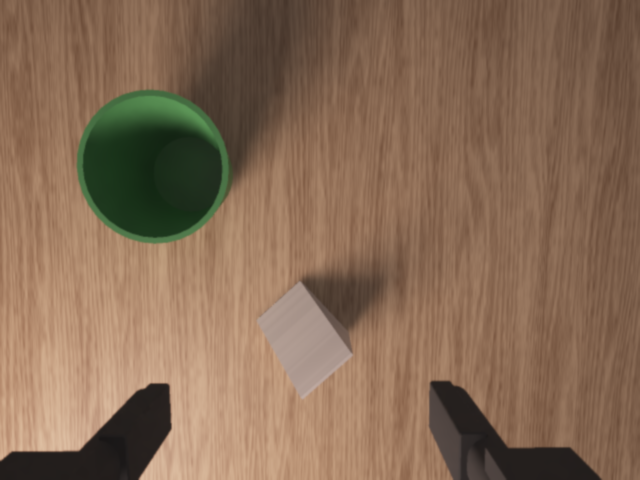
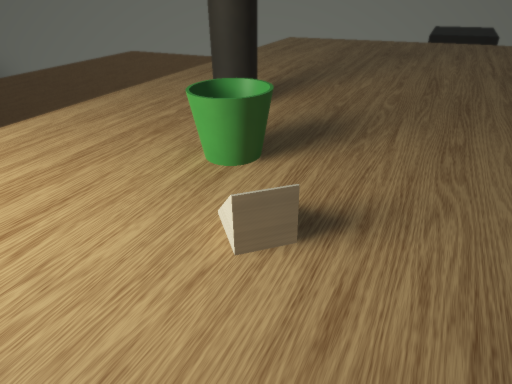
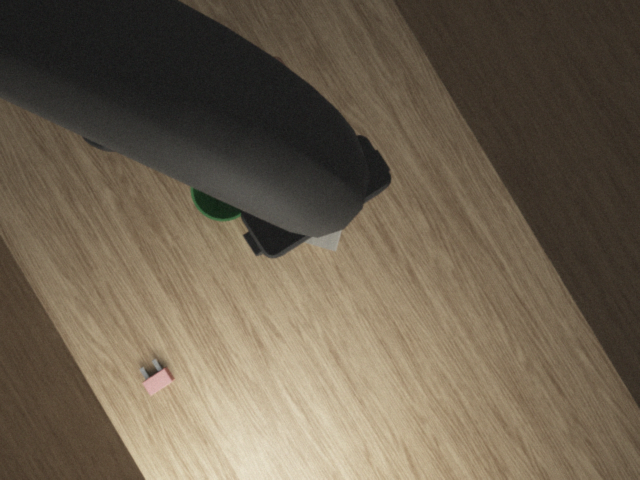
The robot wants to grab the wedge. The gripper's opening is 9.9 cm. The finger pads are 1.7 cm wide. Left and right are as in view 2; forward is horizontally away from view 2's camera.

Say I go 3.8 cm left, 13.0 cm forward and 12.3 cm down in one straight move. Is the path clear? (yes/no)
no
